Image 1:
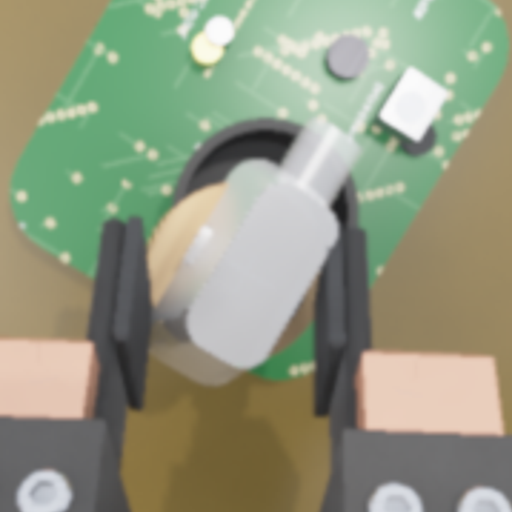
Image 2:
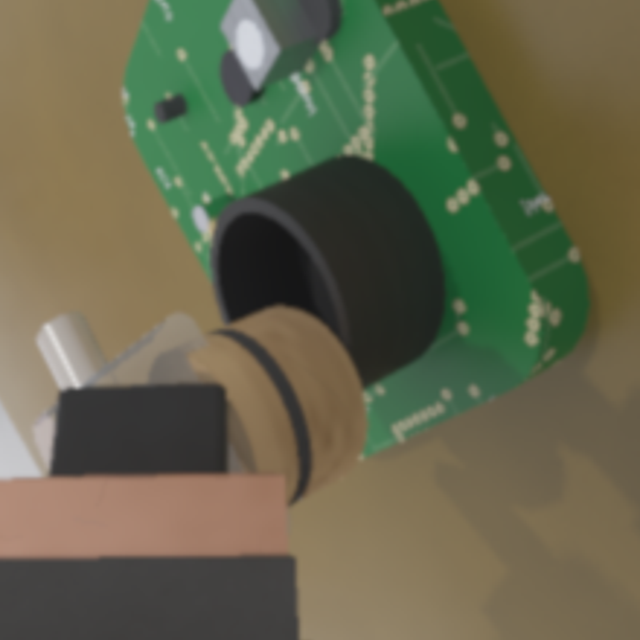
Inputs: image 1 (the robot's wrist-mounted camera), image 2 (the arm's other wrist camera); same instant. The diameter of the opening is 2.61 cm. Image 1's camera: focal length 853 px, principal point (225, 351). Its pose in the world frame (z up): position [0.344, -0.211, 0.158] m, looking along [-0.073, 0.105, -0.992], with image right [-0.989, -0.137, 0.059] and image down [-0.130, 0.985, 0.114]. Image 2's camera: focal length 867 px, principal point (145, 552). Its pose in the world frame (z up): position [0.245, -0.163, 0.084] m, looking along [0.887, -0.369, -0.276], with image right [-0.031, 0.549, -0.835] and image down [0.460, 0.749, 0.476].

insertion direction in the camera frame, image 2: [0.83, -0.48, 0.28]
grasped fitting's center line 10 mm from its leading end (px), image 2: (246, 422)
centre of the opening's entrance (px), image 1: (266, 214)
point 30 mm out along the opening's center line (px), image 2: (80, 409)
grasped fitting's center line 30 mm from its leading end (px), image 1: (255, 275)
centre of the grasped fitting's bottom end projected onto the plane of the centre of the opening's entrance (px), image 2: (312, 390)
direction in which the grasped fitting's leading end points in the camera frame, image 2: [0.84, -0.42, 0.34]
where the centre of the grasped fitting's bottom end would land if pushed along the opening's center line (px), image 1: (220, 272)
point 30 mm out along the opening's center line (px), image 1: (292, 202)
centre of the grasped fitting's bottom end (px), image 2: (306, 394)

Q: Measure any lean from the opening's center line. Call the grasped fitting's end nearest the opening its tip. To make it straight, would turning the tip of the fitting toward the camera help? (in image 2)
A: Yes
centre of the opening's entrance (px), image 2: (275, 311)

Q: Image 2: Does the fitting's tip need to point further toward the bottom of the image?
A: No

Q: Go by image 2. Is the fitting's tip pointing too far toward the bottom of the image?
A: Yes
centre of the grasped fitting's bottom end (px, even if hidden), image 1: (220, 272)

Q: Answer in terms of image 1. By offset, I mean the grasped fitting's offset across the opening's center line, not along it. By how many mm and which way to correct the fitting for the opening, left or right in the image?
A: 7.2 mm right

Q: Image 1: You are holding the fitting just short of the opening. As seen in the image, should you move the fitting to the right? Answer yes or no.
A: Yes

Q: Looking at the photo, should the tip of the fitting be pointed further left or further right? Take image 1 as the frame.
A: It should be pointed further right.

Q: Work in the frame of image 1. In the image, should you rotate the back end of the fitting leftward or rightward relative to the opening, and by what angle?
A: Leftward, 5°
